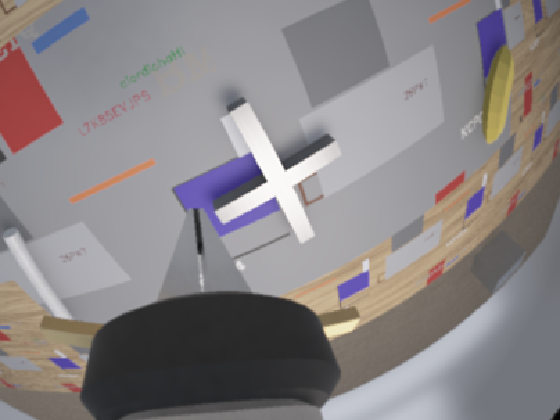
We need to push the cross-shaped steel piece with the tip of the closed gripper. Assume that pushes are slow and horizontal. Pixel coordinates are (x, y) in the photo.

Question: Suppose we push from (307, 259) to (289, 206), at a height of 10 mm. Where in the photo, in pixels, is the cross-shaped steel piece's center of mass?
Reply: (277, 179)

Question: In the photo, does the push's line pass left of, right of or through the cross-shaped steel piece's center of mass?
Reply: Through it

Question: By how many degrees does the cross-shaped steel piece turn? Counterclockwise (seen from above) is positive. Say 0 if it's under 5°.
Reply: 0
